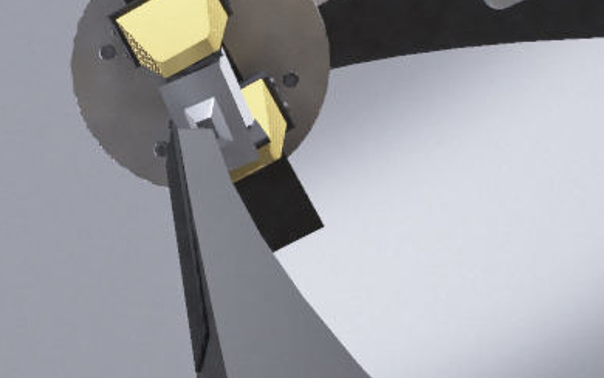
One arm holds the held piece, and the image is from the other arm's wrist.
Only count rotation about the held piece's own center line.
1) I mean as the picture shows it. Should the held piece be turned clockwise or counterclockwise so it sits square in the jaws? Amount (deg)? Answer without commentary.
counterclockwise, 5 deg
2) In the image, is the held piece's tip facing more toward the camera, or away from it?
toward
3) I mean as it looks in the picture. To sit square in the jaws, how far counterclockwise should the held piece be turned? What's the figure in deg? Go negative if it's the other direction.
5
